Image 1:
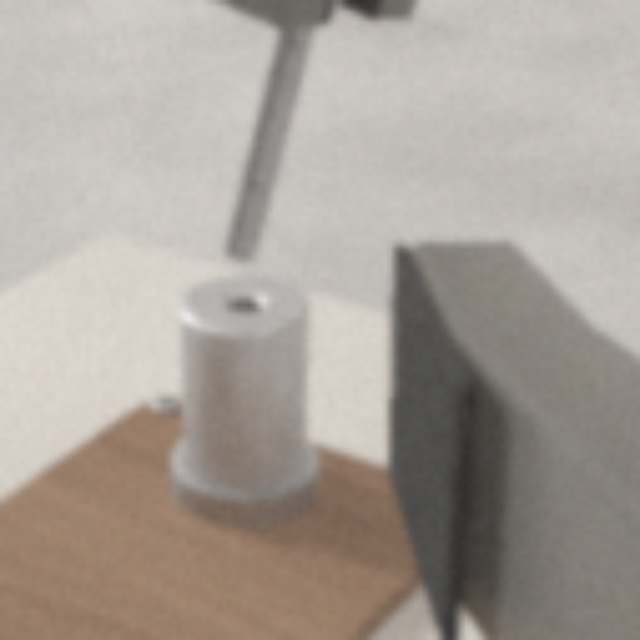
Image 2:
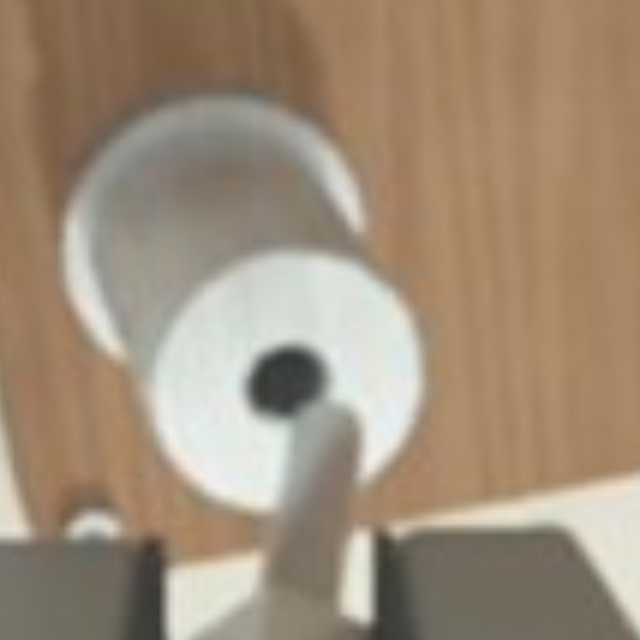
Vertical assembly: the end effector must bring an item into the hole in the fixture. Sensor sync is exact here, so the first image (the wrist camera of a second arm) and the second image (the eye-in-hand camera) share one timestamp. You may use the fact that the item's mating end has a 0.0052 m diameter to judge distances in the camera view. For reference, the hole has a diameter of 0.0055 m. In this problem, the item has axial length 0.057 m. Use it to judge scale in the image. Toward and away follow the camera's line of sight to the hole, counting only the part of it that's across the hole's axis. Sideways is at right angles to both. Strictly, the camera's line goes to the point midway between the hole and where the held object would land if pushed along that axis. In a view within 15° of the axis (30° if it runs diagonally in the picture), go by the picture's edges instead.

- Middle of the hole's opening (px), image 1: (244, 302)
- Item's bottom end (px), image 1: (239, 256)
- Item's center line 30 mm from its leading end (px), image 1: (287, 66)
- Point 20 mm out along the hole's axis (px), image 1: (244, 182)
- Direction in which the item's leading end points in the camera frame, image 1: [-0.23, 0.93, 0.29]
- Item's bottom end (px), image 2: (328, 434)
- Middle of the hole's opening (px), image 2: (288, 385)
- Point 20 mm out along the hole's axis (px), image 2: (352, 508)
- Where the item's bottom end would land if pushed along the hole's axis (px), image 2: (302, 387)
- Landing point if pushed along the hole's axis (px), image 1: (239, 304)
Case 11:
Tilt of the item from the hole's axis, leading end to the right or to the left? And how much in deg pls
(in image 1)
Left, 14°
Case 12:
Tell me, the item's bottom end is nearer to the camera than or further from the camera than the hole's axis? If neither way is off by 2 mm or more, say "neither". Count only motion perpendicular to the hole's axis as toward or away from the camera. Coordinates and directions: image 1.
neither
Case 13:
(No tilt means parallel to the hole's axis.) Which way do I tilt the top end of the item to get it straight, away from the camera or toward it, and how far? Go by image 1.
Toward the camera, 9 degrees
